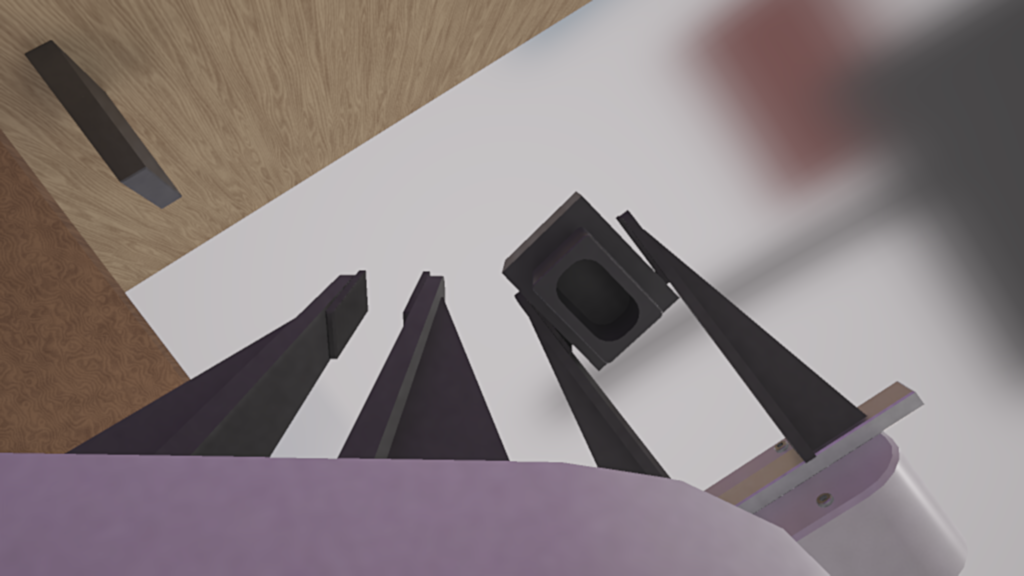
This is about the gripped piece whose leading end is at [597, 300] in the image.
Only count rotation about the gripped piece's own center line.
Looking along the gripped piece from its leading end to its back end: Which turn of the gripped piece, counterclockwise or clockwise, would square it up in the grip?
clockwise
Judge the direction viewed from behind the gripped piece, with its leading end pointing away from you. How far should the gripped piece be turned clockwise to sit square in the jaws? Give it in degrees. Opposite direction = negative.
-7
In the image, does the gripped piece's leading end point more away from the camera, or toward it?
toward
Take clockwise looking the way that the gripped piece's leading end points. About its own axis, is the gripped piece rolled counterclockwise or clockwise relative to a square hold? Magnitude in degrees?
clockwise, 7°
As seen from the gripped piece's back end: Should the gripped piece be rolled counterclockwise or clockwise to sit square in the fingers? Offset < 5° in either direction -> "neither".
counterclockwise
